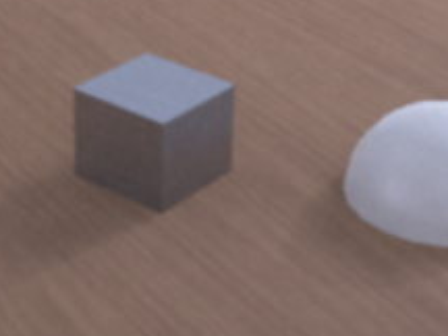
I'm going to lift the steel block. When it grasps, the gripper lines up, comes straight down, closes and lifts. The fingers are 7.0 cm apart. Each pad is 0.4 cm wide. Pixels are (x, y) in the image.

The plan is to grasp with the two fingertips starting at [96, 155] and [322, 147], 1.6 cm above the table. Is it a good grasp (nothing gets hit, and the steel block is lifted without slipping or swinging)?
No
